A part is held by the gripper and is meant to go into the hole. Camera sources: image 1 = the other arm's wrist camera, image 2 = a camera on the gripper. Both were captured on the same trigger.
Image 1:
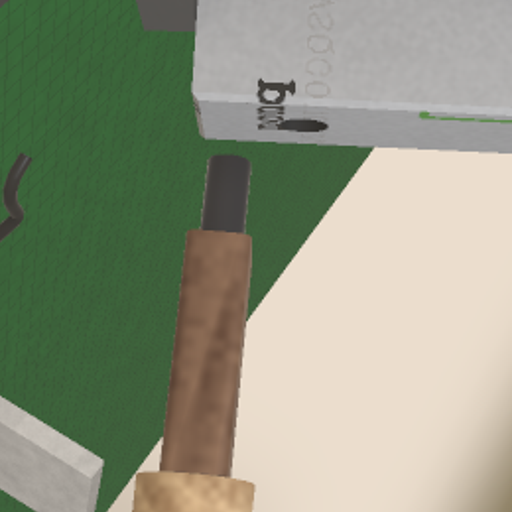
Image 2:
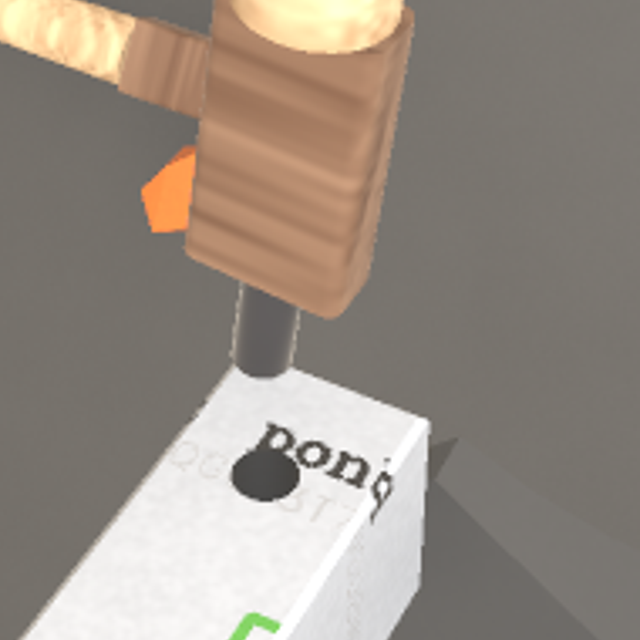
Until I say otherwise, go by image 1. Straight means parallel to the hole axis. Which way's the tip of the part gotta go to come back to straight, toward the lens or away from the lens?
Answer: Toward
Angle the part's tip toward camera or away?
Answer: toward
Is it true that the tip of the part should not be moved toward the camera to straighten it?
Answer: No
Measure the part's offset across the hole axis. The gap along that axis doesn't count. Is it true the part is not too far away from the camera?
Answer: No
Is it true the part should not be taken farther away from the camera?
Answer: Yes
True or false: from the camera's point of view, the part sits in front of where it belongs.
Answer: False
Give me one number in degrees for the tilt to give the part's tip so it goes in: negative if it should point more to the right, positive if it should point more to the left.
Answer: +3°
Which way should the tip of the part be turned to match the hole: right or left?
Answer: Left
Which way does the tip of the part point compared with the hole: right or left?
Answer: Right
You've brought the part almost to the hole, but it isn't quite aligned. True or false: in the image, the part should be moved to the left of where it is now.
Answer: False
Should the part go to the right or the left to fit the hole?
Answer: It should go to the right.
